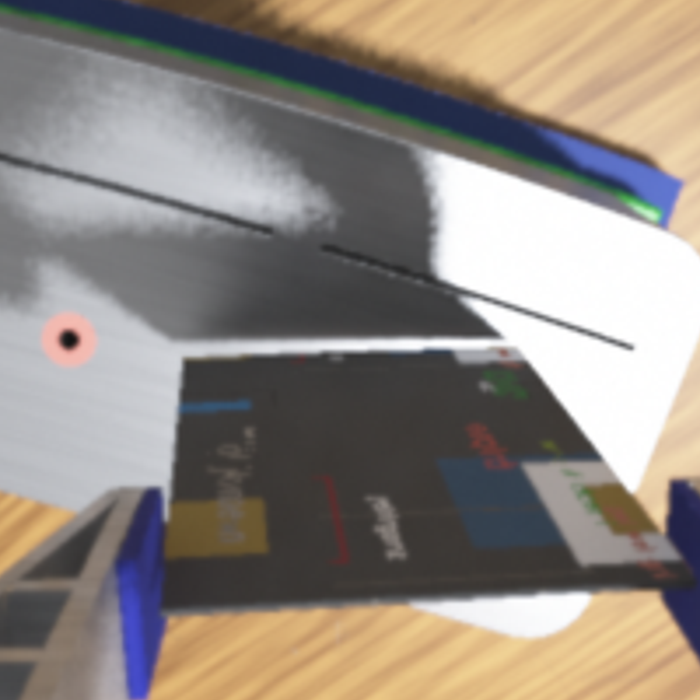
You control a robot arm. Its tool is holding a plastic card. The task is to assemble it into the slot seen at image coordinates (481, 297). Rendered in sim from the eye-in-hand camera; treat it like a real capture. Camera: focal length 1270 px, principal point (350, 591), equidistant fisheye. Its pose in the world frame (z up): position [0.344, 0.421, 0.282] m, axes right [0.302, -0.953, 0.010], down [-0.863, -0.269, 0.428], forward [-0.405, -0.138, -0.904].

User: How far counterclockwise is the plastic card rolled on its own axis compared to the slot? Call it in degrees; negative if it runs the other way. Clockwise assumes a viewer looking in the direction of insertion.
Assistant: +18

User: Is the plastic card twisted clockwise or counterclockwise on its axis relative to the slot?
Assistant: counterclockwise

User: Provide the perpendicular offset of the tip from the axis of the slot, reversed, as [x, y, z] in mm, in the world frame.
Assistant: [14.1, -17.5, 0.0]

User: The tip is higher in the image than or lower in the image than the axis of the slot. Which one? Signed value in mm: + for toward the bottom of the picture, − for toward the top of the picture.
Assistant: +8.1

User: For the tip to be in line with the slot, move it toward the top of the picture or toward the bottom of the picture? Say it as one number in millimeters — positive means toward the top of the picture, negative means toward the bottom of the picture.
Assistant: +8.1

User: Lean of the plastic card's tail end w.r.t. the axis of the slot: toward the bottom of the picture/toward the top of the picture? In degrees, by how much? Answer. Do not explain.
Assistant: down, 2°

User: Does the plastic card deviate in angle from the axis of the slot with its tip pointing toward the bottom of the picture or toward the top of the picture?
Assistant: up

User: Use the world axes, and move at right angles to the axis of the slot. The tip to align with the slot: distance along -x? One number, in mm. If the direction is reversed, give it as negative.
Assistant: -14.1

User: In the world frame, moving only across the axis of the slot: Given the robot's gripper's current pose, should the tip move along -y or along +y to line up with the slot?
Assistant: -y

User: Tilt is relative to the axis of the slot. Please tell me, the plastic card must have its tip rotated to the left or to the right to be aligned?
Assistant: To the right.

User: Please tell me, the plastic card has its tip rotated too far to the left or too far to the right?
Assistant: Too far to the left.

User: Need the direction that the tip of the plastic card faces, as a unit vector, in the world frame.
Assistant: [0.00, 0.09, -1.00]

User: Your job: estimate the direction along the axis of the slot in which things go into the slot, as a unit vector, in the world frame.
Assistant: [0.00, 0.00, -1.00]

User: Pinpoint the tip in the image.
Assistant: (352, 351)

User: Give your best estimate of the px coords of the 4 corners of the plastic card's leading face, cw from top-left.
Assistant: (191, 356), (510, 344), (509, 350), (191, 361)

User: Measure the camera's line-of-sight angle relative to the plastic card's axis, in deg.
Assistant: 17°

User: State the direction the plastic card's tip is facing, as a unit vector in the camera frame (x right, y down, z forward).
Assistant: [-0.10, -0.45, 0.89]

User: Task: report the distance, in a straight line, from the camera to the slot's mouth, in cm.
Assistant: 20.7 cm

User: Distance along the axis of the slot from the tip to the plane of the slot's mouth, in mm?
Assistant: Unclear when looking along the axis: roughly 0 to 14 mm. A look from the side would settle it.

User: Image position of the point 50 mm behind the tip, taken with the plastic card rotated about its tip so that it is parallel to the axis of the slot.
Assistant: (357, 454)

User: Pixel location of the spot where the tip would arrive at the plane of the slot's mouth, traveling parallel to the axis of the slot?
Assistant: (352, 345)

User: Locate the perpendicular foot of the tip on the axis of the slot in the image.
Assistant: (484, 303)

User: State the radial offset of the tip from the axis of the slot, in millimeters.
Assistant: 22.5 mm
